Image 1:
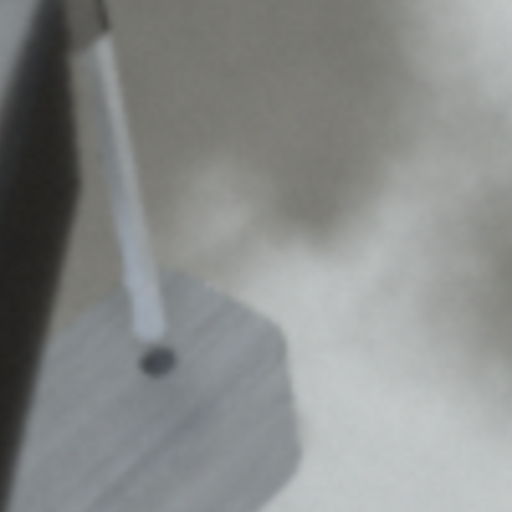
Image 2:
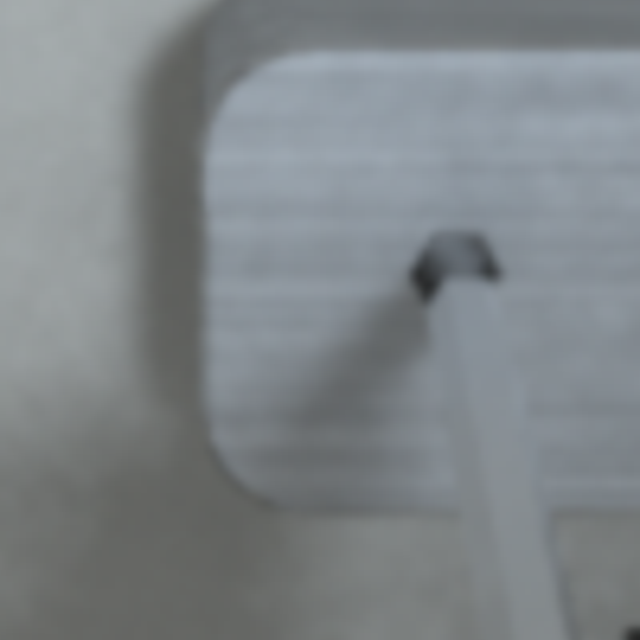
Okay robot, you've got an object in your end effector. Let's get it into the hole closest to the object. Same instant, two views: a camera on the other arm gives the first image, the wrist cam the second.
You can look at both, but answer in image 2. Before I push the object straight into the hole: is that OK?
Yes. It's lined up and straight, so slide it straight in.
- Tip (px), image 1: (151, 331)
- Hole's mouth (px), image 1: (157, 362)
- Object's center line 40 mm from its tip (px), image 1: (106, 110)
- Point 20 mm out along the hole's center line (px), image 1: (137, 258)
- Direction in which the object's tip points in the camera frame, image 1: [0.06, 0.78, 0.62]
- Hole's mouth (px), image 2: (456, 274)
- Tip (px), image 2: (464, 307)
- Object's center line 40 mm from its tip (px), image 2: (523, 597)
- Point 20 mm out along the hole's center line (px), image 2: (478, 395)
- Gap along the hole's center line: 6 mm
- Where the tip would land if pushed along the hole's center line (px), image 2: (458, 273)
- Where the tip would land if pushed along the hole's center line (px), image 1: (157, 362)
